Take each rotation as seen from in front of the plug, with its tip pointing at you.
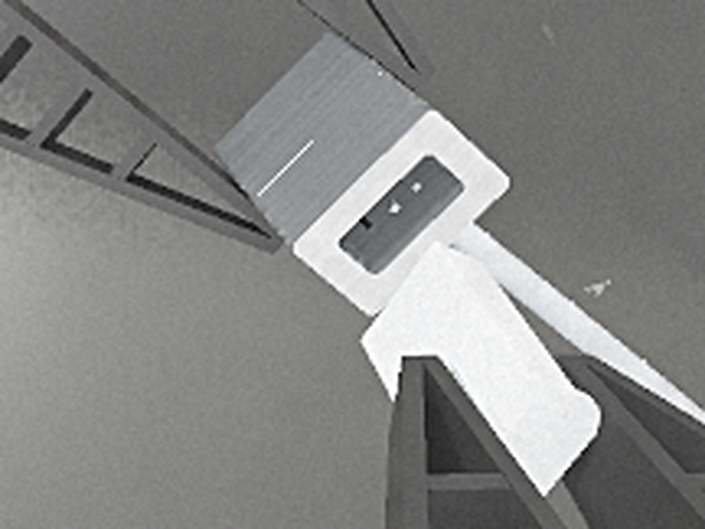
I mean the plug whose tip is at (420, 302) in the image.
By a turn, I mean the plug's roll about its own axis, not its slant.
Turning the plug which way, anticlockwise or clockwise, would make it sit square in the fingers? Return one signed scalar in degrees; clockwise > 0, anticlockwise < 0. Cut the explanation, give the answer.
+26.7
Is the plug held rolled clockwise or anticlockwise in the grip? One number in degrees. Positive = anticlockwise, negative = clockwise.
+26.7
